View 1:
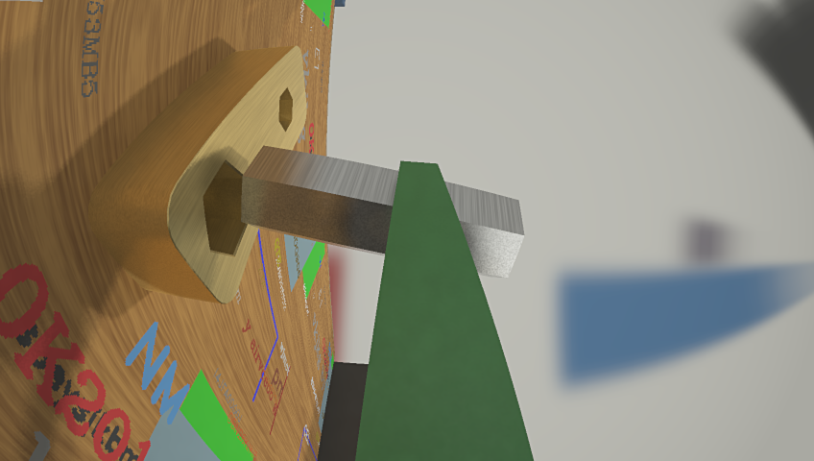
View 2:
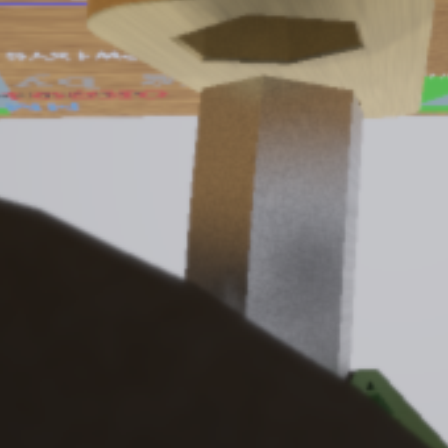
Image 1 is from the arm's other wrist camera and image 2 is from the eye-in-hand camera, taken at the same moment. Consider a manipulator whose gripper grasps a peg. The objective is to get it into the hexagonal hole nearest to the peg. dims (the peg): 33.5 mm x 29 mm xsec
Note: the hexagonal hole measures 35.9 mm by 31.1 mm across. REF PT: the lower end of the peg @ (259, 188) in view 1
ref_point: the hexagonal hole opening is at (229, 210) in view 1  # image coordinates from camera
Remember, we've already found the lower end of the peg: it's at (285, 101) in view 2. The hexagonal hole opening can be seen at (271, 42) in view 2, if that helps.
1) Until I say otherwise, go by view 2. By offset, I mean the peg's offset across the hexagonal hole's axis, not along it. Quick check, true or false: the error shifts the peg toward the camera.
False

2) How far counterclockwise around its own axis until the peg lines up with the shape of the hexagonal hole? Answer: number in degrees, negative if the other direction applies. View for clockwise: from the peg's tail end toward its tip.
-3

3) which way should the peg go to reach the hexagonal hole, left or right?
left

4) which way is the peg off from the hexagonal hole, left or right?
right

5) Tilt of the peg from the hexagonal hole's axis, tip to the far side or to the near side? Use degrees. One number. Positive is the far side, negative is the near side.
5

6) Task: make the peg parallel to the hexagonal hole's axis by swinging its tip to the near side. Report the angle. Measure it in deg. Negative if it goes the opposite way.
5

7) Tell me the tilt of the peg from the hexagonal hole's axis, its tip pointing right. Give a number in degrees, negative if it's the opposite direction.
7

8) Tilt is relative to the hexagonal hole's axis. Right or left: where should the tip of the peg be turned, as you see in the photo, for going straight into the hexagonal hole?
left
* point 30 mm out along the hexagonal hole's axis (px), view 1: (304, 213)
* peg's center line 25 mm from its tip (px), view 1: (319, 200)
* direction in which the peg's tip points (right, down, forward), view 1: [-0.98, -0.21, -0.07]
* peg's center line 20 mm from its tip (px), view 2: (277, 202)
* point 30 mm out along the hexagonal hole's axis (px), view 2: (278, 210)
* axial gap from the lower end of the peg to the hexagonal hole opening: 8.7 mm
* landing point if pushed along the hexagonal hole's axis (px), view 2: (283, 57)
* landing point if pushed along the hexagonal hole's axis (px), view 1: (240, 188)

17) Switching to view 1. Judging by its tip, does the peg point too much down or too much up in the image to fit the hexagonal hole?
up

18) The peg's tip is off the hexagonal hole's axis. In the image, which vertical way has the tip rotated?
Up

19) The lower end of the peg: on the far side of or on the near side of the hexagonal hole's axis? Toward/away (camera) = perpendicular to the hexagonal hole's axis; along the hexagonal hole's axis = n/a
far side

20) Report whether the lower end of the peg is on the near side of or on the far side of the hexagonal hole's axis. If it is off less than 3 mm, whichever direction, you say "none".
far side
